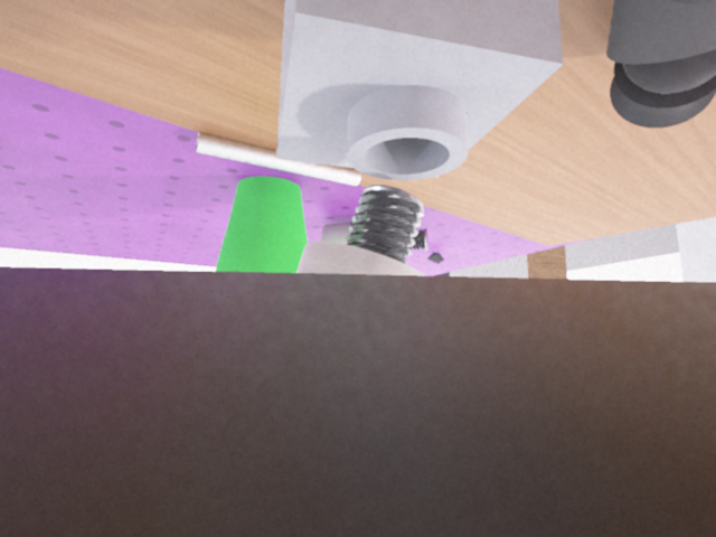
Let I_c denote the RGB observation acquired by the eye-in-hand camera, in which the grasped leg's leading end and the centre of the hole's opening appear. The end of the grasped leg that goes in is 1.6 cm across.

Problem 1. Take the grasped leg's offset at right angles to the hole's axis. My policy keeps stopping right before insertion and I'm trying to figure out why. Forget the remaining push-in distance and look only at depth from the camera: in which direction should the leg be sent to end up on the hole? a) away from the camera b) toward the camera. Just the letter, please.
b

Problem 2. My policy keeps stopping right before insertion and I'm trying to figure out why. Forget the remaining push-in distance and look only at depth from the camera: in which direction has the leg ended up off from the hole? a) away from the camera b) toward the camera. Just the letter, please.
a

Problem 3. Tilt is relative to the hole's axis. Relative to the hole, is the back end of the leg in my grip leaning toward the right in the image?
No

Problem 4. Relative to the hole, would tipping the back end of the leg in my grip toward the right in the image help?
Yes

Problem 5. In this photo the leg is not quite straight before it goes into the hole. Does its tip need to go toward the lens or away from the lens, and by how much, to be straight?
Toward the lens, 4°
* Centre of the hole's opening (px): (406,157)
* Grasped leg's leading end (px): (393,199)
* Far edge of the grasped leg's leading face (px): (393,210)
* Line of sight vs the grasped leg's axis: 68°
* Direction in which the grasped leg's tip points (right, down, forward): [0.31, -0.93, 0.21]
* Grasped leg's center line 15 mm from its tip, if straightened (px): (393,260)
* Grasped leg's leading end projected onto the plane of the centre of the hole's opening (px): (393,185)
